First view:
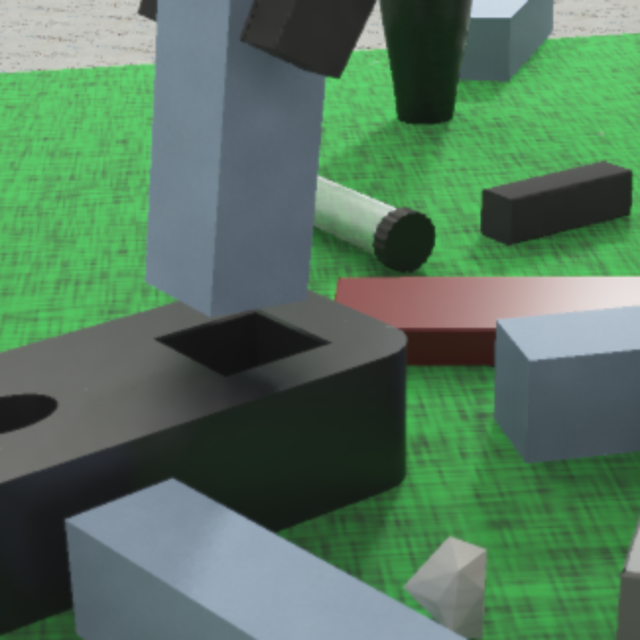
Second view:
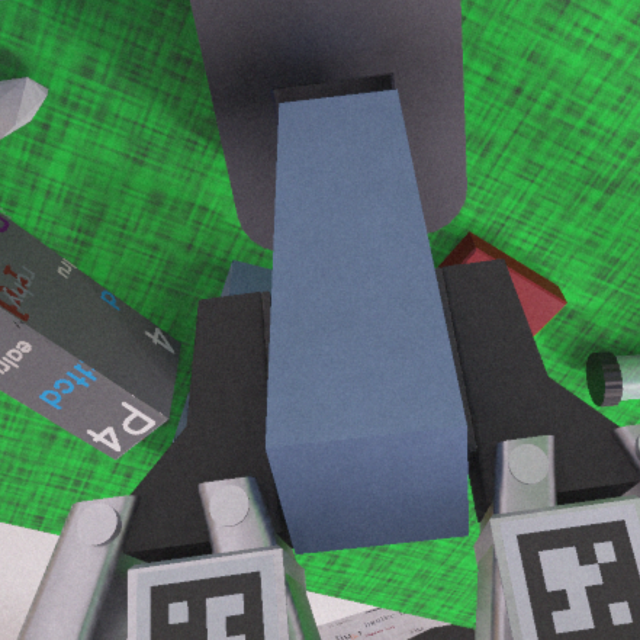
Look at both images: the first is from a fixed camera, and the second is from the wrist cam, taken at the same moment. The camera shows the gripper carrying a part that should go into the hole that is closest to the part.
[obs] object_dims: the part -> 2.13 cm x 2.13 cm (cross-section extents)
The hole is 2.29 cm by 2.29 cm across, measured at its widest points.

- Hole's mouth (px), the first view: (241,340)
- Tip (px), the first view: (225,290)
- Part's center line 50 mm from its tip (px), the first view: (243,13)
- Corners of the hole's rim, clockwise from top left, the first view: (156,338), (255,309), (328,342), (226,375)
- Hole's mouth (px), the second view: (339,137)
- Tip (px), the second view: (344,147)
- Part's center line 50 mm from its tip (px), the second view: (361,336)
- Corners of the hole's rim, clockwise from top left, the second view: (273,90), (391,75), (400,179), (291,194)
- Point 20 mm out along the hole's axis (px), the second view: (346,183)
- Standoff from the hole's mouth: 10.4 mm
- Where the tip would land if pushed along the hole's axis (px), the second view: (341,124)
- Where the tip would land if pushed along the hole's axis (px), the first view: (227,343)
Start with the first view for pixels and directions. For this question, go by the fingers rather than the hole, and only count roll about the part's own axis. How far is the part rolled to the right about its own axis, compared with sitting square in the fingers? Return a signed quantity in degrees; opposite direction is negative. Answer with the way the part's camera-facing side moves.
+0.2
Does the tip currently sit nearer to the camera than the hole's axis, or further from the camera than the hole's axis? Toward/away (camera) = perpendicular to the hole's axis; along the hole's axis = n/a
Nearer
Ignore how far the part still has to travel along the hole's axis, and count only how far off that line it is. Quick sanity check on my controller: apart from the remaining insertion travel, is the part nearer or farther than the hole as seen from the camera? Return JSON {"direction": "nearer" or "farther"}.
{"direction": "nearer"}
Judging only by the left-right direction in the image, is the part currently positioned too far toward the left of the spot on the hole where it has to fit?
Yes
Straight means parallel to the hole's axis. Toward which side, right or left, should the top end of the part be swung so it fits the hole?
left
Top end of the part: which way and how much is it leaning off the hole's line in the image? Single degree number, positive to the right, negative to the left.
6.1°
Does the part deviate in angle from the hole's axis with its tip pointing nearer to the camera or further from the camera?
Nearer
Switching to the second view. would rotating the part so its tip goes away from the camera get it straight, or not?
yes
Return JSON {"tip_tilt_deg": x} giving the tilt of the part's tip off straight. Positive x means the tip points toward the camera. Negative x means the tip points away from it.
{"tip_tilt_deg": 6.0}
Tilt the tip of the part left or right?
Left
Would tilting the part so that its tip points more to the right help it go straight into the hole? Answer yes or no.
no
